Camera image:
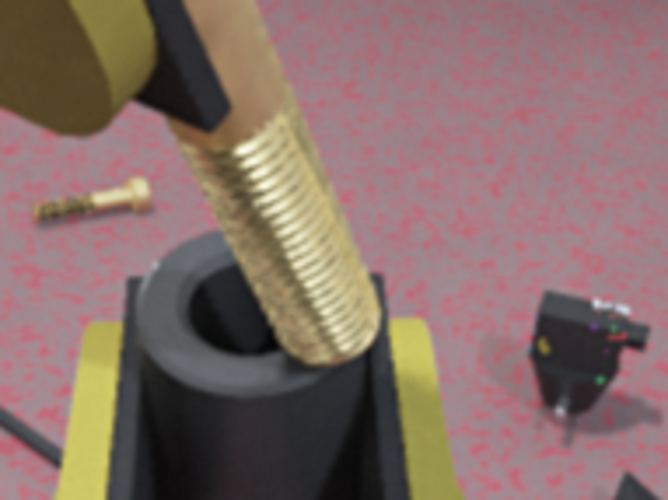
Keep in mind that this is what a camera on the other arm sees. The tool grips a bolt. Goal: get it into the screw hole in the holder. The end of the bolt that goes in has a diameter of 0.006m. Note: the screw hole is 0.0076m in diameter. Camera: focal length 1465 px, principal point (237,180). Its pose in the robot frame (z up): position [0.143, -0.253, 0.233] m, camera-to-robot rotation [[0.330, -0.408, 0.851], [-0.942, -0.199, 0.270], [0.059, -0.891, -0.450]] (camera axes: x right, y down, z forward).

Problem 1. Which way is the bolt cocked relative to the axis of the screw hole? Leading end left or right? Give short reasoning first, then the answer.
Leading end at (329,321)
10 mm back along its center line: (283,221)
If it were straight, that would be at (330,191)
The difference has a component of 48.3 px left
At about 19.58 px/mm, that's 48.3 / 19.58 = 2.5 mm
Its back end leans asin(2.5 / 10) = 14° that way, so its leading end points right
Answer: Right
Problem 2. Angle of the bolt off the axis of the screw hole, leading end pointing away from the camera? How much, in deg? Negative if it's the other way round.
10
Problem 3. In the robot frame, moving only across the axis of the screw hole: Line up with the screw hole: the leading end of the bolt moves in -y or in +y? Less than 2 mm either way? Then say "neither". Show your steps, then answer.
Move right ≈ -4.5 mm, along [0.31, -0.95, 0.09]
Move away from the camera ≈ 3.5 mm, along [0.90, 0.33, 0.28]
y: -4.5 × -0.95 + 3.5 × 0.33 = 5.4 mm
Answer: +y
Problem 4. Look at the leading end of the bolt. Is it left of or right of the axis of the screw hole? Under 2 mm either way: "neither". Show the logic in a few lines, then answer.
Leading end at (329,321), screw hole at (250,300)
Gap along the axis ≈ 2.0 mm
Pushed straight in, it lands at (329,344)
Its miss has a component of 78.0 px right
Scale that way ≈ 17.29 px/mm
Offset = 78.0 / 17.29 = 4.5 mm
Answer: Right
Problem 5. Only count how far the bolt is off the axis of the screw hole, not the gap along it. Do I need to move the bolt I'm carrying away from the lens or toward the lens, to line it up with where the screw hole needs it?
I need to move it away from the lens.
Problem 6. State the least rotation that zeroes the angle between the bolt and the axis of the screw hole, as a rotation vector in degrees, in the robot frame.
[10, 14, 3]
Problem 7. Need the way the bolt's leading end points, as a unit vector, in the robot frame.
[0.50, -0.18, -0.84]
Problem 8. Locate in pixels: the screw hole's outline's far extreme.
(250,254)
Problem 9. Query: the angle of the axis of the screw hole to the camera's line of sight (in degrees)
43
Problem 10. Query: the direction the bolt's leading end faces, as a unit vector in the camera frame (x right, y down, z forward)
[0.29, 0.58, 0.76]
